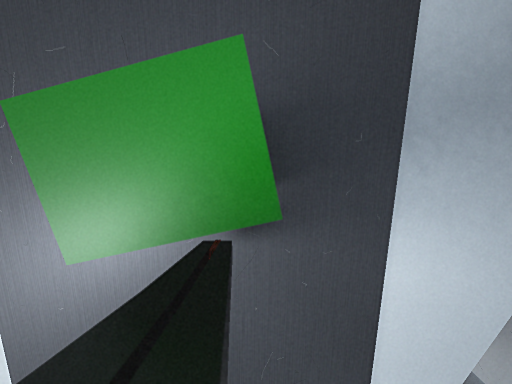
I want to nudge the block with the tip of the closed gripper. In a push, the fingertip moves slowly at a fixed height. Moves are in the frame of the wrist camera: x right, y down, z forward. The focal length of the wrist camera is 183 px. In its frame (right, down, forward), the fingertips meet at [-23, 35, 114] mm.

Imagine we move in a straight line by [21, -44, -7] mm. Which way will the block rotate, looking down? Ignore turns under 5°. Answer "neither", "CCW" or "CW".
CCW

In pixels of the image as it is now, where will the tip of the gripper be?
[252, 176]
